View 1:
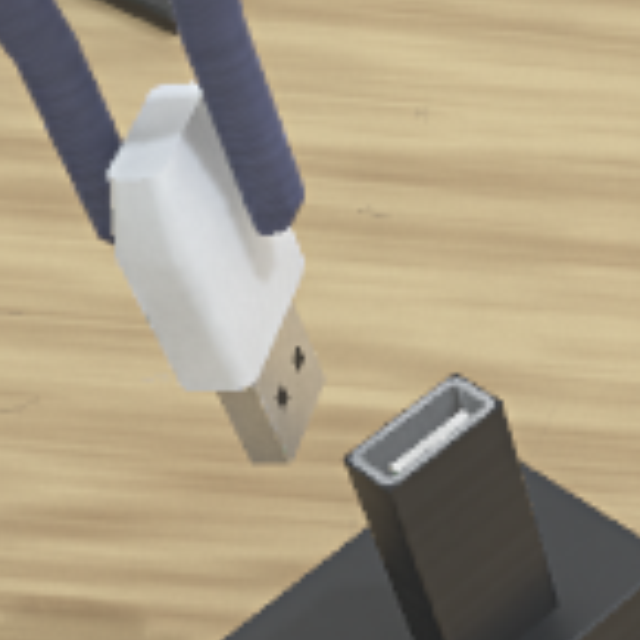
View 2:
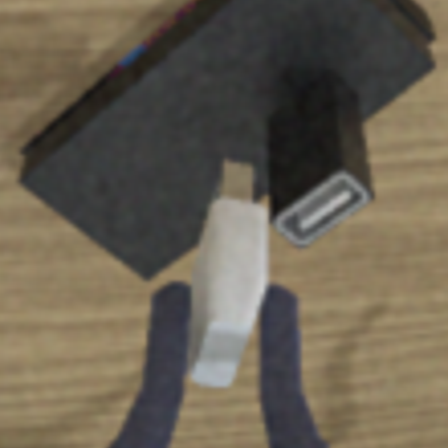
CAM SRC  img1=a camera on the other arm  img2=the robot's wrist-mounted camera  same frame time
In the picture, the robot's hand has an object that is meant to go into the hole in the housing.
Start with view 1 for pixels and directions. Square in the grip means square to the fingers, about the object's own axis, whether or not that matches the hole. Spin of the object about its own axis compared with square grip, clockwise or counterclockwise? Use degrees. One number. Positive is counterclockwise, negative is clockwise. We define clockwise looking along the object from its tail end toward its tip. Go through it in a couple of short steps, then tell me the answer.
Across its tip, its midline runs from (269, 422) to (310, 422)
Square in the fingers, that would run from (268, 425) to (311, 419)
So it's rolled about 12° clockwise
Answer: -12

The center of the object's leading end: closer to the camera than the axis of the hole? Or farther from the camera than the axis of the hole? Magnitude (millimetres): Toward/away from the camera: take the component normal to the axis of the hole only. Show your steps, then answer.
View 1: tip at (289, 422), hole at (422, 430)
View 2: tip at (230, 193), hole at (321, 210)
Let g be the gap along the axis, d the offset away from view 1's camera, and s the offset to the right in view 1
s ≈ -12.1 mm
In view 1 it looks 4.7 mm out along the axis: 0.78 g + 0.63 d + 0.03 s = 4.7
In view 2 it looks -3.7 mm out along the axis: 0.63 g - 0.76 d - 0.15 s = -3.7
Solving: g = 0.4 mm, d = 7.6 mm
Answer: 7.6 mm farther

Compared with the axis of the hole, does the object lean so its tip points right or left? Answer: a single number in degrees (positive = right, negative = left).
2

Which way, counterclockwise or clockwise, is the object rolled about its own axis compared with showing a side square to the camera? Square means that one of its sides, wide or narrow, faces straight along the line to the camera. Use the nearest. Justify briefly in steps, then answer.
Across its tip, its midline runs from (269, 422) to (310, 422)
Square to the camera, that would run from (269, 431) to (310, 413)
So it's rolled about 35° clockwise
Answer: clockwise

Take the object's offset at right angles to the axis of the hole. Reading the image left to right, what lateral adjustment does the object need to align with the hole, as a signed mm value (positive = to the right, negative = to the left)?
+12.1 mm

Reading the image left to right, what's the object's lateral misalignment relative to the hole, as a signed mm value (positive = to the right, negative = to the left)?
-12.1 mm

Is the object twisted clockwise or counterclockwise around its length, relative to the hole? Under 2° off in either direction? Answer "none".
counterclockwise

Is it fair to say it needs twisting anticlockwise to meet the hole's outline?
No
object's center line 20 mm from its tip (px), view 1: (213, 254)
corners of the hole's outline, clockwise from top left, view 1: (357, 457), (453, 383), (487, 404), (391, 479)
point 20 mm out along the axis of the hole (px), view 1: (364, 254)
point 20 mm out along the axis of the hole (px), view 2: (328, 301)
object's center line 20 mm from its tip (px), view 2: (224, 287)
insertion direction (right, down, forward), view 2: [0.10, -0.53, 0.85]
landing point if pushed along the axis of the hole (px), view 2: (230, 191)
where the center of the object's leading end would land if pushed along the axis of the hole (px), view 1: (290, 425)
